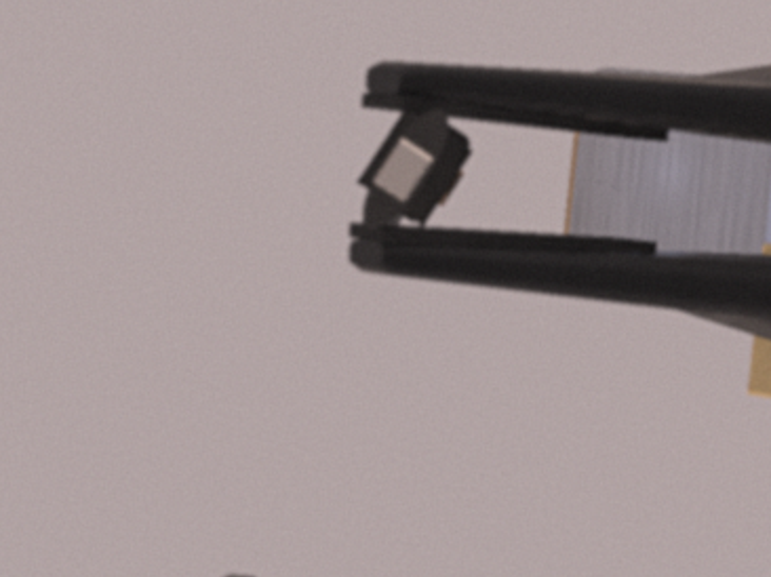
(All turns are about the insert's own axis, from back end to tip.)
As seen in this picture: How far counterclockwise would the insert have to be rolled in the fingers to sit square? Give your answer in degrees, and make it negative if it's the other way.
27.6

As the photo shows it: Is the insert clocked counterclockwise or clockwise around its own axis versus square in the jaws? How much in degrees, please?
clockwise, 27.6°

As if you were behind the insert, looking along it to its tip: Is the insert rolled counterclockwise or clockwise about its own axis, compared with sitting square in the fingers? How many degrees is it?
counterclockwise, 27.6°

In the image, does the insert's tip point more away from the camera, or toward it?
toward
